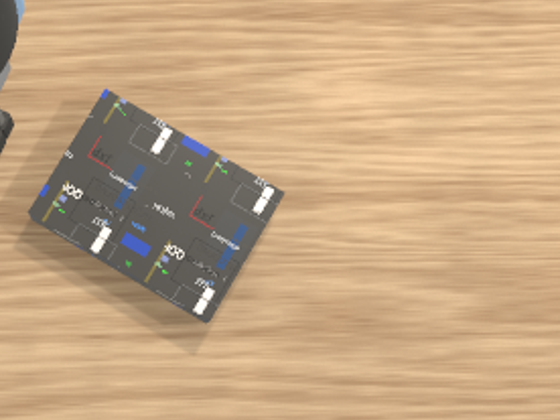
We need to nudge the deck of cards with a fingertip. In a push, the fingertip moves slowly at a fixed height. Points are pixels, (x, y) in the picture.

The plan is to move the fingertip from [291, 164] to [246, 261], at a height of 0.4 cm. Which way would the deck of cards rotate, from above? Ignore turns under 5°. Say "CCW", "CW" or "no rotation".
CW
